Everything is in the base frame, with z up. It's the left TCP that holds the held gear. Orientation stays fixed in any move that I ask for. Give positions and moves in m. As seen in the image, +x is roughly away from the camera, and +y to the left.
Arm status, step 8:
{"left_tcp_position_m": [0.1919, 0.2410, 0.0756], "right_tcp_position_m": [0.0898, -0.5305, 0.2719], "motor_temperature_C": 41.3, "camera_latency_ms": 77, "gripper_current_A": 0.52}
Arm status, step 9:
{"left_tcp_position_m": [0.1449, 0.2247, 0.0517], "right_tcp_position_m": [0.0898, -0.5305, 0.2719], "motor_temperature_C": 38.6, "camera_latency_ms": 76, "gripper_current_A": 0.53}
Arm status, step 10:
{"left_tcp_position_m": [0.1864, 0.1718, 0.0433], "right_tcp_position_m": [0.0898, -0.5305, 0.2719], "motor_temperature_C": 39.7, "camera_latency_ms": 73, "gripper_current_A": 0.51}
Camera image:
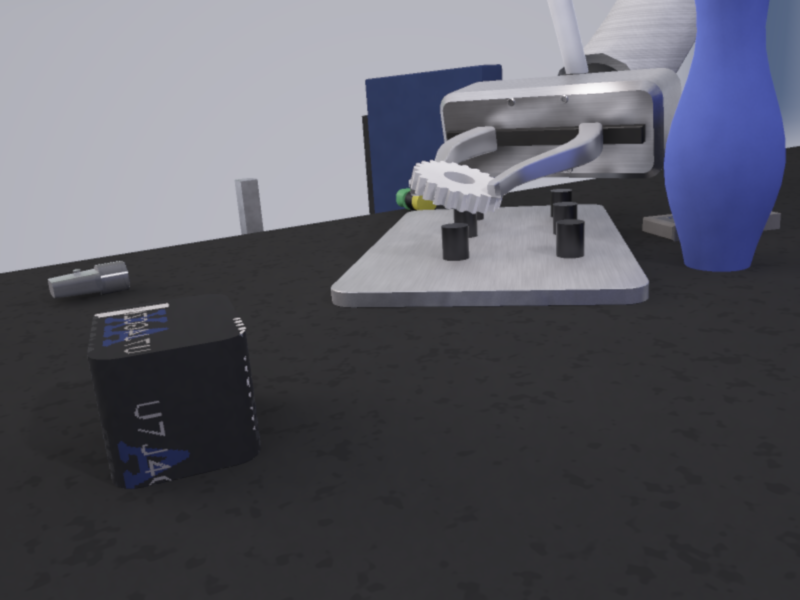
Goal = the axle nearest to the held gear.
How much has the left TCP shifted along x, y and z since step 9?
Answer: [0.0415, -0.0529, -0.0084]
